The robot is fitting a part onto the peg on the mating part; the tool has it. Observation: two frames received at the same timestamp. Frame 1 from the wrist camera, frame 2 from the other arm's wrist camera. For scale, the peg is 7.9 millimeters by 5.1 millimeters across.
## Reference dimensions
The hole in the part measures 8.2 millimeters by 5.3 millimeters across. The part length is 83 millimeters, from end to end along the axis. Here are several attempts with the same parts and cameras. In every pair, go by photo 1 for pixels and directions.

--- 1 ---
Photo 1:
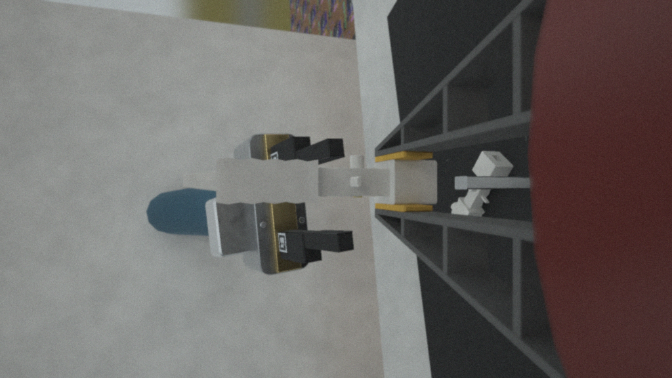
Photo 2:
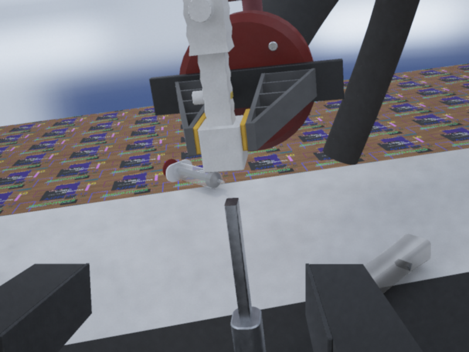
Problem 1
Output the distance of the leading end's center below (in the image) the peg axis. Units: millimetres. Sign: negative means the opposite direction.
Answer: 0.0

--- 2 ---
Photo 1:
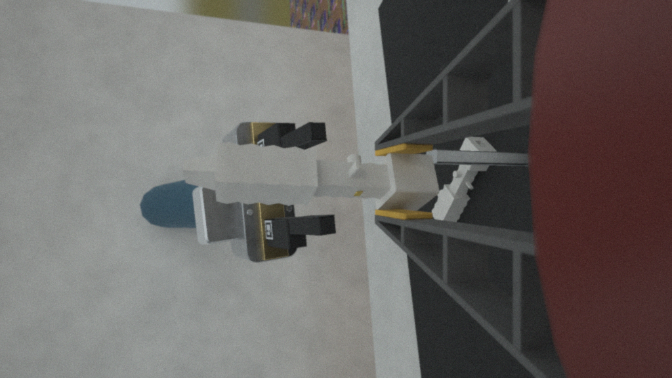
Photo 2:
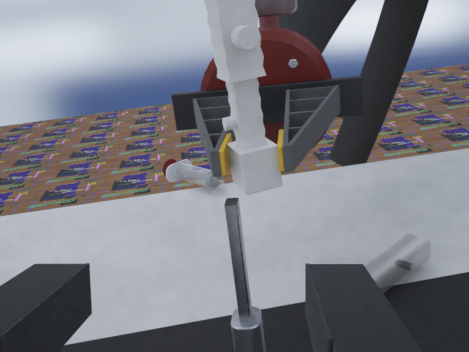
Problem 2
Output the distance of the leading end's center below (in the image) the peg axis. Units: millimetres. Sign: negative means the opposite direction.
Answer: 10.3

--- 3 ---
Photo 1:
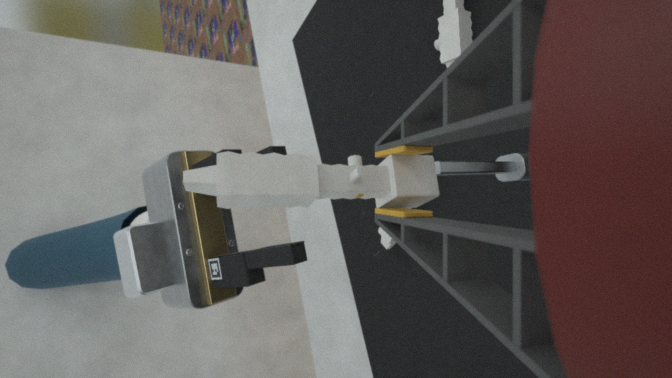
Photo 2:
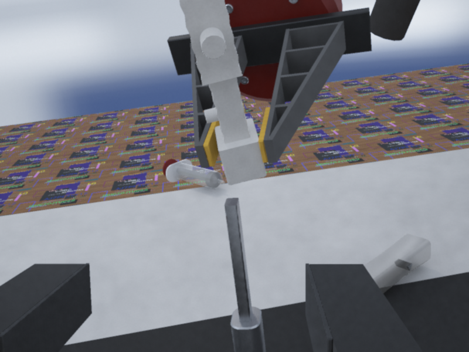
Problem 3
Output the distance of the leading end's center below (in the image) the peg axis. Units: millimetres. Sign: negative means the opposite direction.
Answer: 5.4

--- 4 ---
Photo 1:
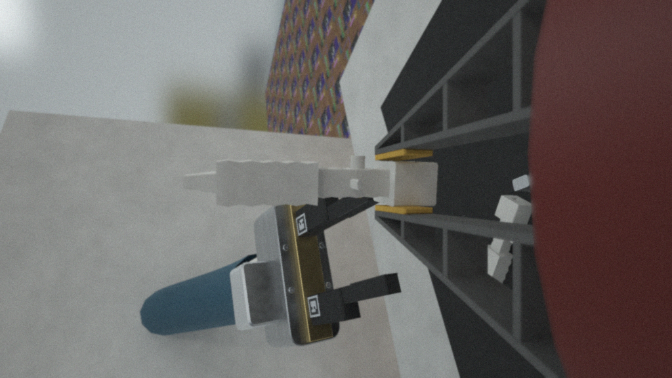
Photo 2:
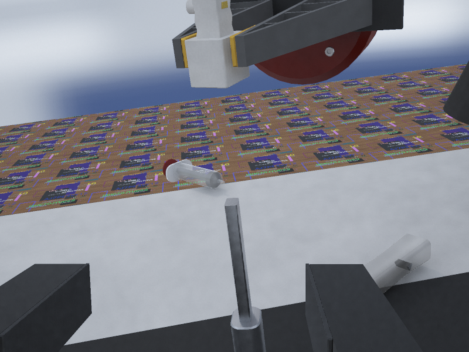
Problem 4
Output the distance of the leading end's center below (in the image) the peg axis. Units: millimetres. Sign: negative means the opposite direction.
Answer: 1.6
